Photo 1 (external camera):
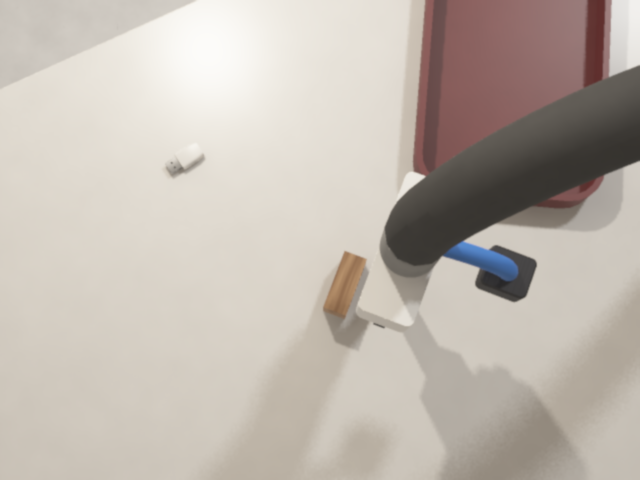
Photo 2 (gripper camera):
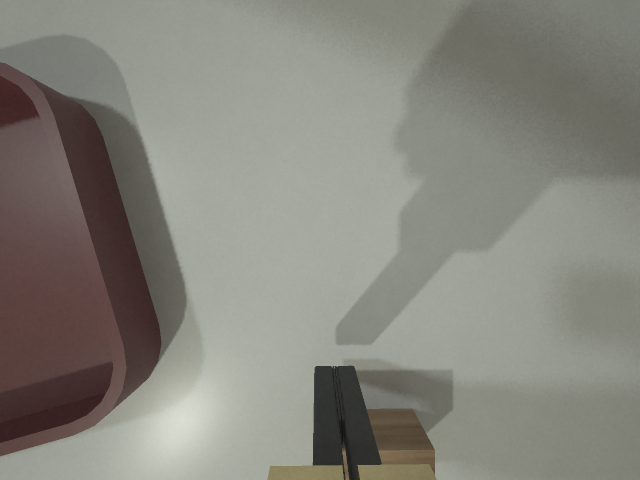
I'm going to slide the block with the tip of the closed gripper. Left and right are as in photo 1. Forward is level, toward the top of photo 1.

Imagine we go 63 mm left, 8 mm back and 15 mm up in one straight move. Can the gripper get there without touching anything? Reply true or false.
false
